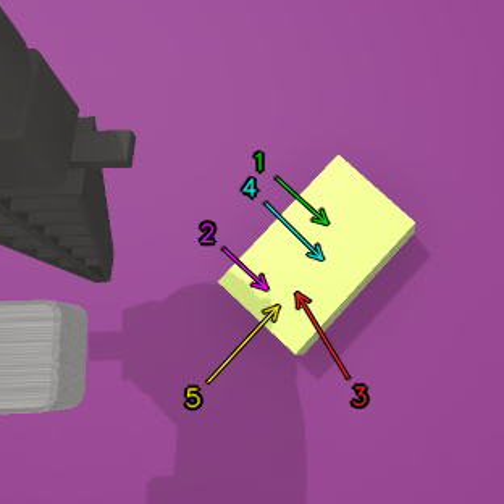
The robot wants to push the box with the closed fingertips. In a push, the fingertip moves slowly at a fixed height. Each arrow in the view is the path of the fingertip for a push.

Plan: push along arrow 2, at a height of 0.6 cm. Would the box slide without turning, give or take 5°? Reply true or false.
false
